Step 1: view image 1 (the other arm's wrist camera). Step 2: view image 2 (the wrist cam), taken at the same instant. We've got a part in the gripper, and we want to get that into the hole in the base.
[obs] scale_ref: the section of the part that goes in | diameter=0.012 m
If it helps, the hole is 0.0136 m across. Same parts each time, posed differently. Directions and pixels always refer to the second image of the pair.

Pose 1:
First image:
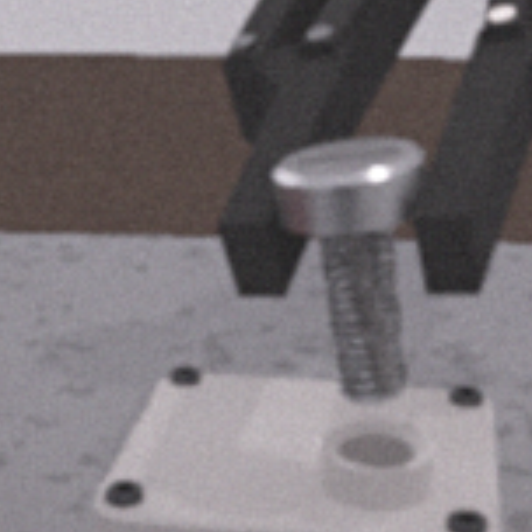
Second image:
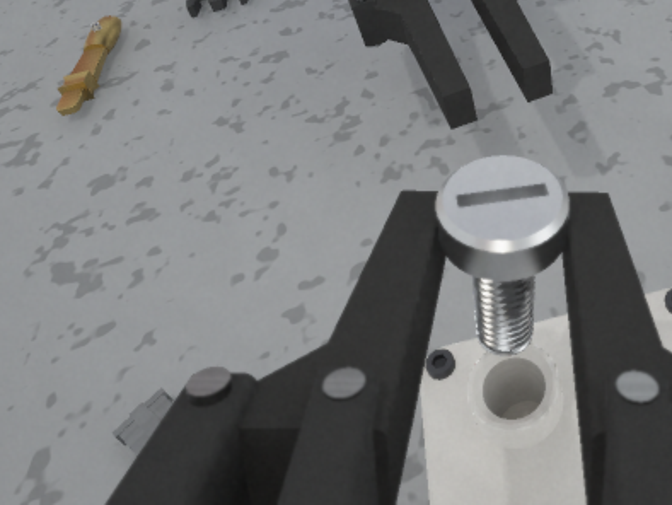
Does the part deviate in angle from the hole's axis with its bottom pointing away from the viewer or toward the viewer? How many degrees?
0 degrees

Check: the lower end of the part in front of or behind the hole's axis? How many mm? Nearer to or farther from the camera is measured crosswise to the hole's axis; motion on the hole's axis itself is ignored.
Behind, 4.4 mm
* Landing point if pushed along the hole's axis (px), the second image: [513, 362]

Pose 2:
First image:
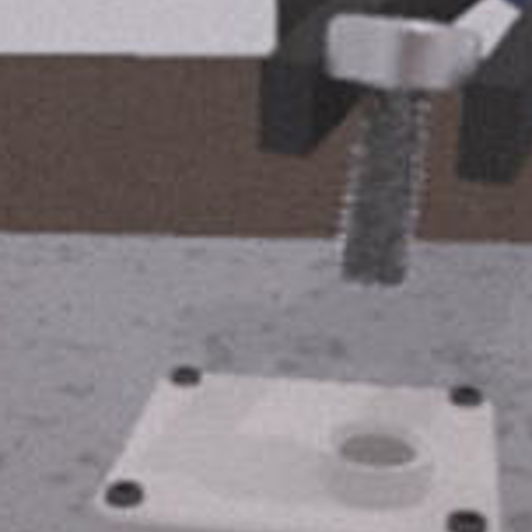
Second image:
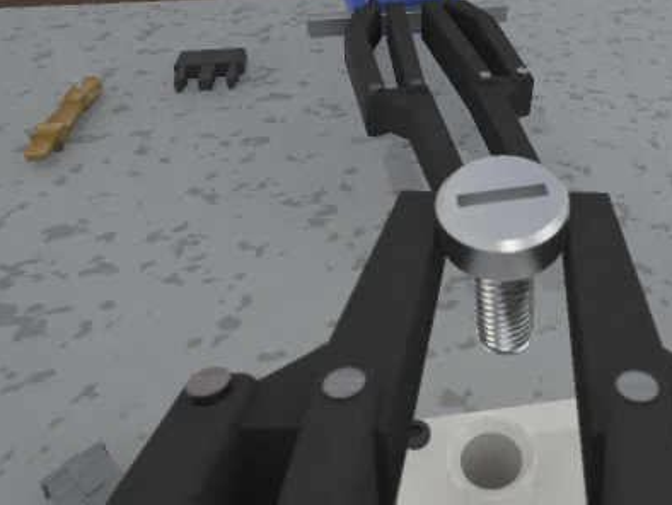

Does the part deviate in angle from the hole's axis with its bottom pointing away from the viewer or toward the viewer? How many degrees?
Away, 11 degrees

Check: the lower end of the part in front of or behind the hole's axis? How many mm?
Behind, 5.1 mm
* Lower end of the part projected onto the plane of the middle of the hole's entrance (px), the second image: [499, 434]
